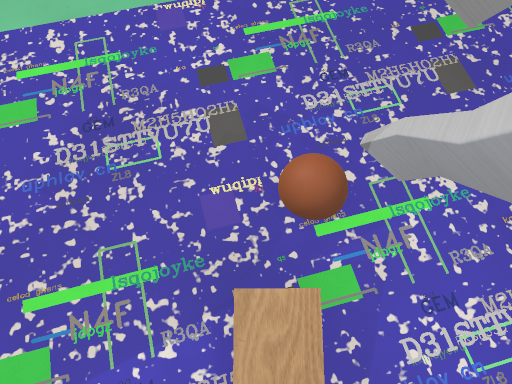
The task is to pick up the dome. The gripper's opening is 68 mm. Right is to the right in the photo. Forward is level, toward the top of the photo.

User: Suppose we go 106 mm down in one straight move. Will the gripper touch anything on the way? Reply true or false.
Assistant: true
